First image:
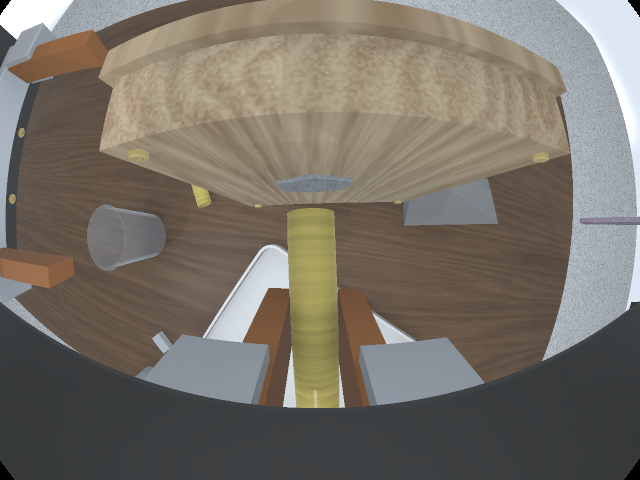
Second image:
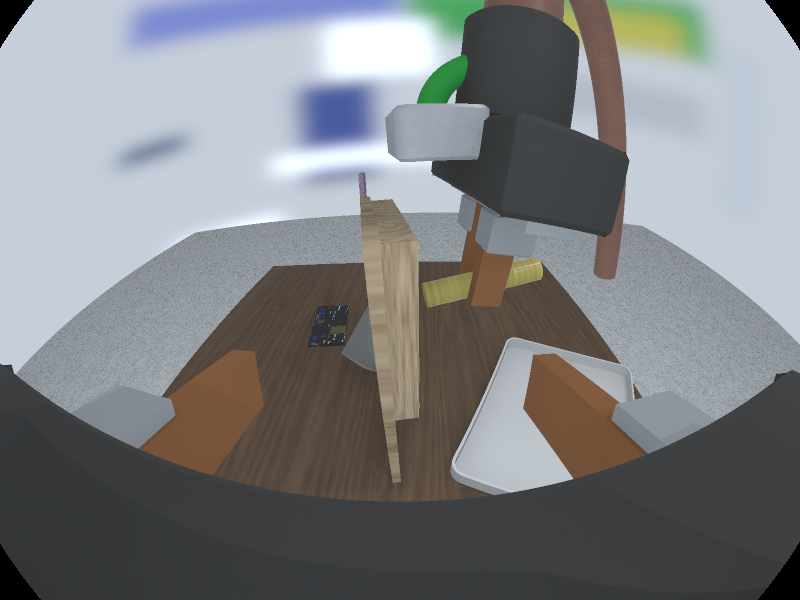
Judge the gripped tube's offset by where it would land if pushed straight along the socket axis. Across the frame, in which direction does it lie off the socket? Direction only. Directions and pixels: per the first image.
left
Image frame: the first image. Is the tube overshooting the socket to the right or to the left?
left
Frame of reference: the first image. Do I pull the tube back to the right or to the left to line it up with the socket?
right
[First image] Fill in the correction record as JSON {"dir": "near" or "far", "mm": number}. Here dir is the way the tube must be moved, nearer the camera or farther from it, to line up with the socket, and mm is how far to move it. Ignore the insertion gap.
{"dir": "far", "mm": 3.2}
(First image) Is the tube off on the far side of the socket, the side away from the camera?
No
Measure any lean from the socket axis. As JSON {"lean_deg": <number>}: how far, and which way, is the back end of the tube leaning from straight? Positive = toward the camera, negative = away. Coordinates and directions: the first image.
{"lean_deg": 8.5}
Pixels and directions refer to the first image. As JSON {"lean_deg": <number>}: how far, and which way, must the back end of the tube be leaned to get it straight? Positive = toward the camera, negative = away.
{"lean_deg": -8.5}
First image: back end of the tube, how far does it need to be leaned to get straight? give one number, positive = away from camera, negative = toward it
+8.5°
